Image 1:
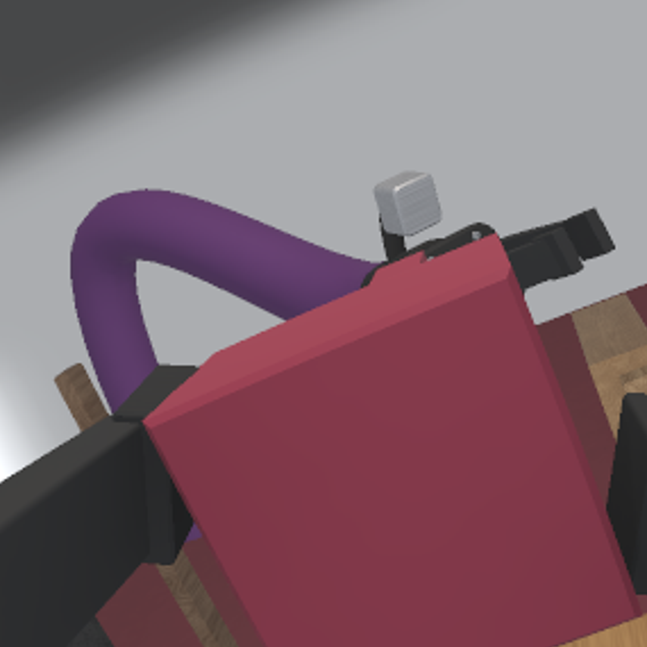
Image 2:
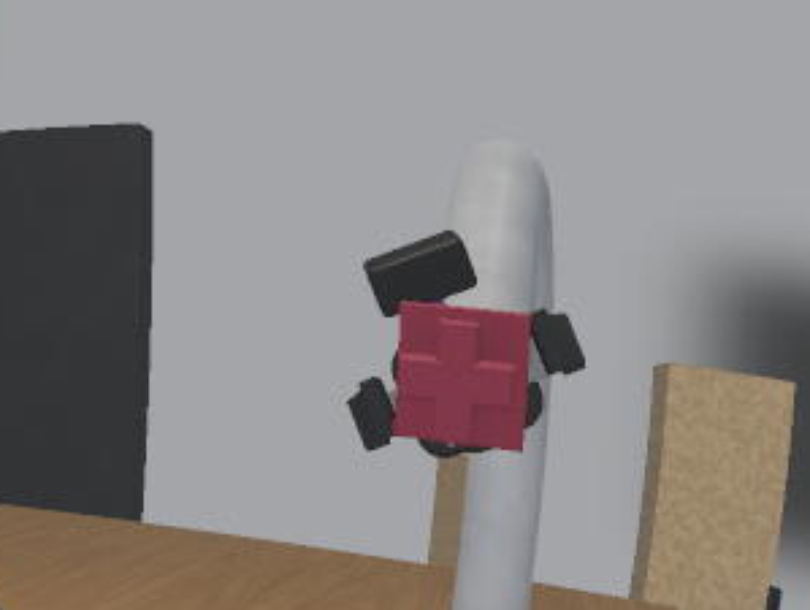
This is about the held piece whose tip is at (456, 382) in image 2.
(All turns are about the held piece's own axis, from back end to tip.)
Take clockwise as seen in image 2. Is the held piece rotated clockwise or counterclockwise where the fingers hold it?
Clockwise
